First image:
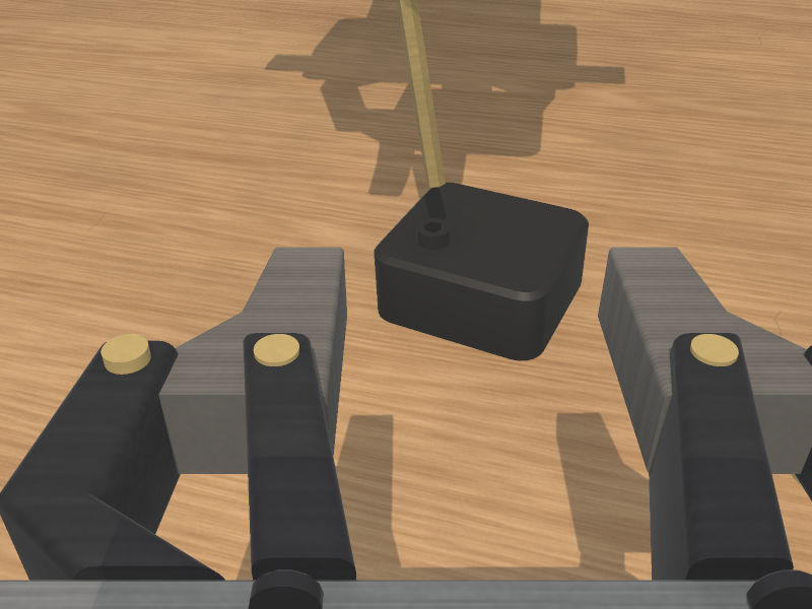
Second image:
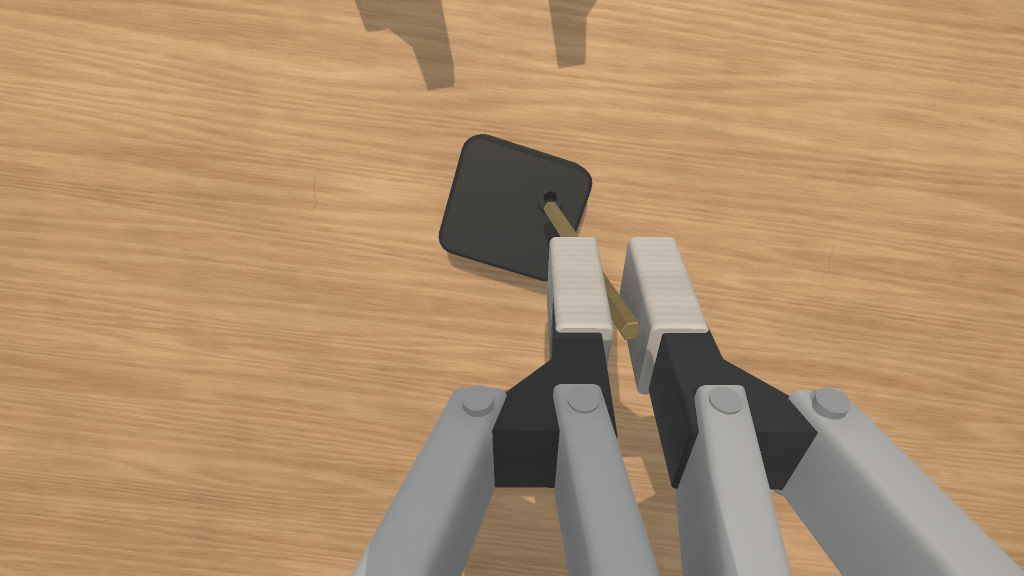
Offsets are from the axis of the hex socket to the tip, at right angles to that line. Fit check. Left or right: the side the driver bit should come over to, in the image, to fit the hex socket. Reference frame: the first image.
Left

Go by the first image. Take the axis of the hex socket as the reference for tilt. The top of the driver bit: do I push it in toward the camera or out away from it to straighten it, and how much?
In toward the camera, 13 degrees

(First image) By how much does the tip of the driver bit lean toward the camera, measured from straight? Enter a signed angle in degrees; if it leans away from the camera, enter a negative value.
13°

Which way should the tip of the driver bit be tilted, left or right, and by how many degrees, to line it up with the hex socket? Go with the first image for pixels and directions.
Left, 8 degrees

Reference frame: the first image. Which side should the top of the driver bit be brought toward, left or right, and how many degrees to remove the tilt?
Right, 8°

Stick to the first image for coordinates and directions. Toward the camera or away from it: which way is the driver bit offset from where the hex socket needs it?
Away

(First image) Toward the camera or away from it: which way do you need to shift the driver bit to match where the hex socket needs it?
Toward
